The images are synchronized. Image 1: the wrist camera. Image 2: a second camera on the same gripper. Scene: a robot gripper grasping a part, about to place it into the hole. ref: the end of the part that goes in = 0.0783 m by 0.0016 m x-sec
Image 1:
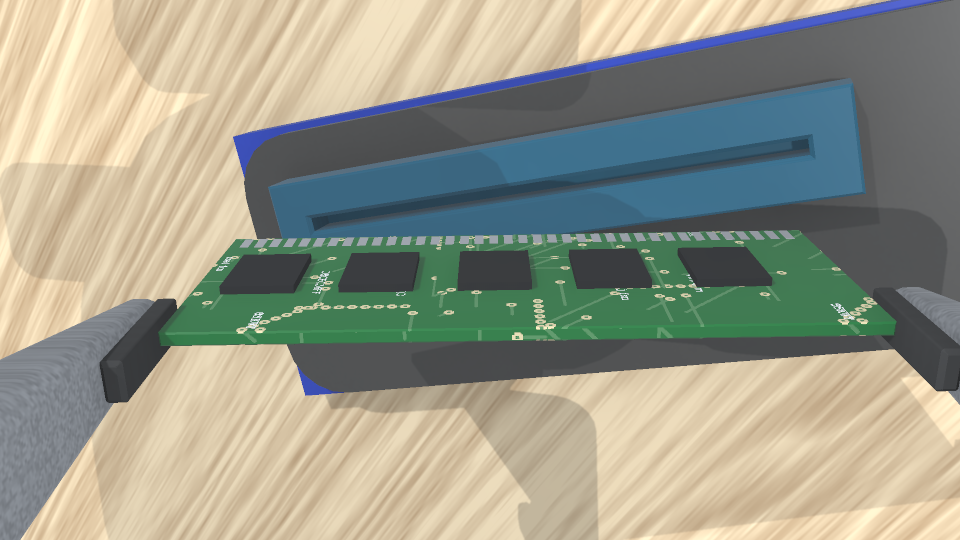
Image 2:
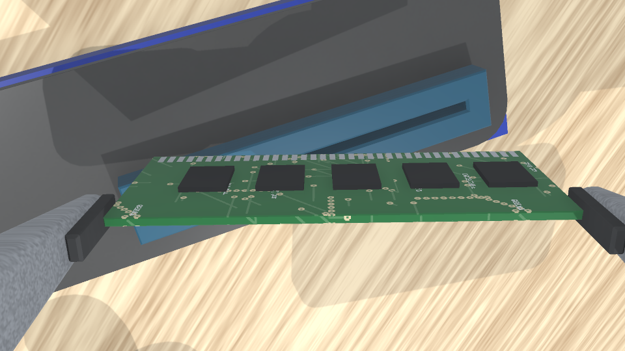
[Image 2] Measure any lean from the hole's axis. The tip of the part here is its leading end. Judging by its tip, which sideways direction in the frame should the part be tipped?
Left
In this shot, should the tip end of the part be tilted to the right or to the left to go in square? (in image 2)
It should be tilted to the left.
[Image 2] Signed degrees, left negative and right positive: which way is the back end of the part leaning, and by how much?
-18°
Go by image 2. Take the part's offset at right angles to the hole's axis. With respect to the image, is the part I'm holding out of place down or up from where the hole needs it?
up
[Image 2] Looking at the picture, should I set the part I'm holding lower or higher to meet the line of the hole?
lower
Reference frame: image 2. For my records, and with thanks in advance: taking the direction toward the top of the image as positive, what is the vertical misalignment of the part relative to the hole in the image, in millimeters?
+4 mm
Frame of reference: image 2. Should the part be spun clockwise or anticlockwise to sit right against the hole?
anticlockwise
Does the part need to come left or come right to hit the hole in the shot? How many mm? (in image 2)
Right, 1 mm
